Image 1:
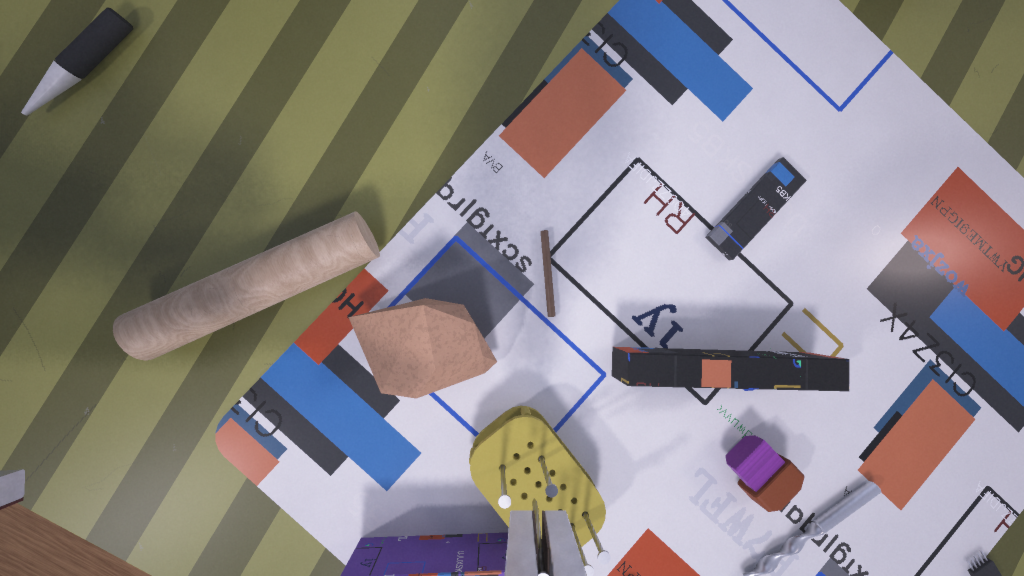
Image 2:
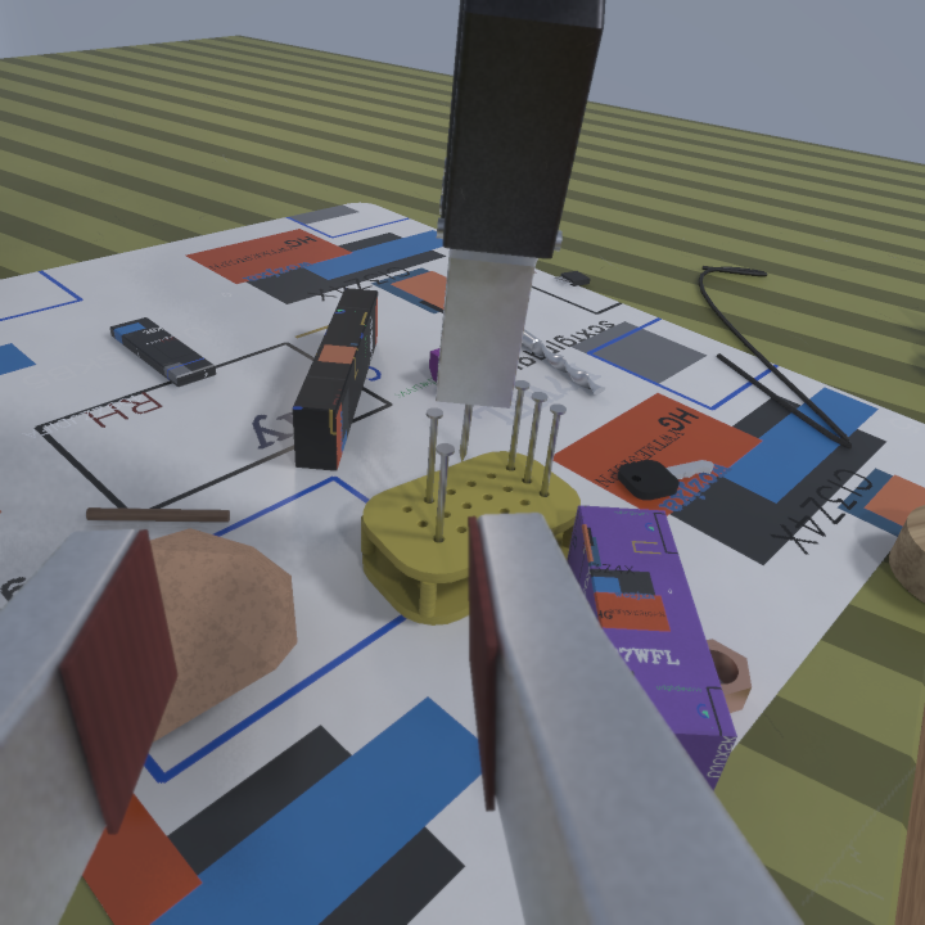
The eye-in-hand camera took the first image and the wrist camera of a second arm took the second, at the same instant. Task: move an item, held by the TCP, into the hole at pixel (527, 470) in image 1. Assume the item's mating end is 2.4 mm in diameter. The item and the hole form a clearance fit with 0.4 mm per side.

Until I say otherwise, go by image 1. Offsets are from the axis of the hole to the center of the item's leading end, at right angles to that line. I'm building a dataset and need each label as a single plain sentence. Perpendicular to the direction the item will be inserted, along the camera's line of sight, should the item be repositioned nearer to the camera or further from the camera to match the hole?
It should be repositioned nearer to the camera.
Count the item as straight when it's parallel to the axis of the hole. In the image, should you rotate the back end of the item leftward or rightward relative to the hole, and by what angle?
Rightward, 3°
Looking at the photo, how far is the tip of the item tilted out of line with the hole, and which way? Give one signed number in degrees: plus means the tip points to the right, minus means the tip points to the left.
3°
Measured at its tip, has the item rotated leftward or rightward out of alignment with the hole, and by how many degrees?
Rightward, 3°
